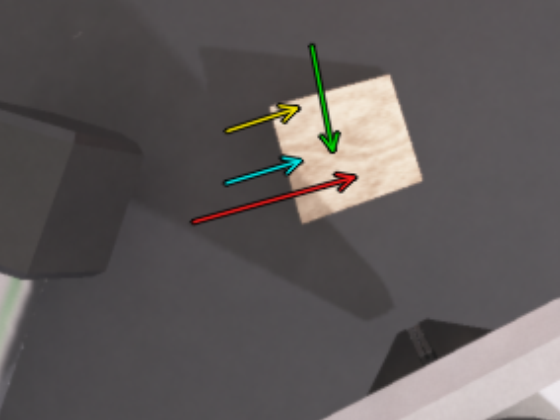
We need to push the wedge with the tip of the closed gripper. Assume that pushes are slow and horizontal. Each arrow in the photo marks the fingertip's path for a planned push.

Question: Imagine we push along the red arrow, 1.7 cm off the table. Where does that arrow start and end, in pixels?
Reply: From [193, 222] to [353, 177]

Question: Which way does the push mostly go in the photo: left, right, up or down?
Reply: right

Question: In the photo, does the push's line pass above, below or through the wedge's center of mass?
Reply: Below it

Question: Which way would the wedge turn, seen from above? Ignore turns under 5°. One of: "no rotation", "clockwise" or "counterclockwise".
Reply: counterclockwise
